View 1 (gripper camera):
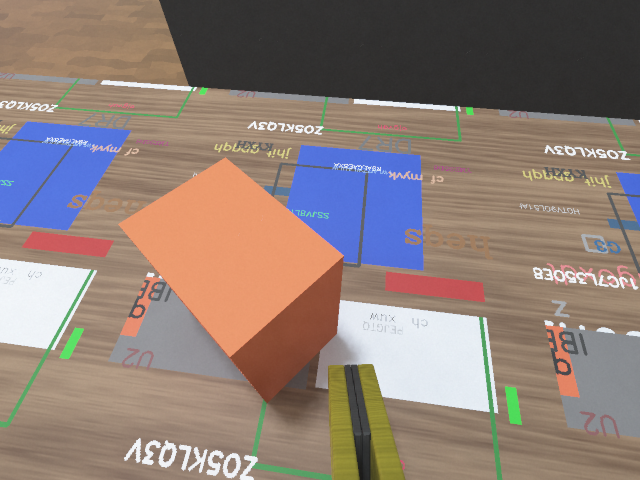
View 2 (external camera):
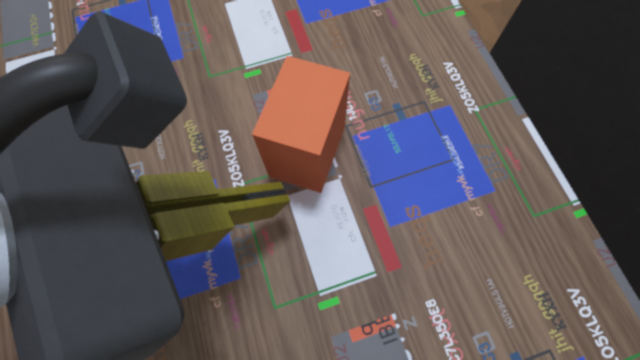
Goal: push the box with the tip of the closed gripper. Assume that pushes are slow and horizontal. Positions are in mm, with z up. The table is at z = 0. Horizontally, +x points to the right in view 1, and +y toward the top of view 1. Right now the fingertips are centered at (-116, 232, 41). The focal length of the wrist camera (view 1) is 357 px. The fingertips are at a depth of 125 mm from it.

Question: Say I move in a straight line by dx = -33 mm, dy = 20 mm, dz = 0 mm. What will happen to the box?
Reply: It slides, and turns clockwise by about 15° (seen from above).

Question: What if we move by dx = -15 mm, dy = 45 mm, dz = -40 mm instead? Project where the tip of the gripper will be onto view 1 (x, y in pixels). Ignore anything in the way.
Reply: (312, 313)

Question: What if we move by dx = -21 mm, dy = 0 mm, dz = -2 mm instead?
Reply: (292, 394)
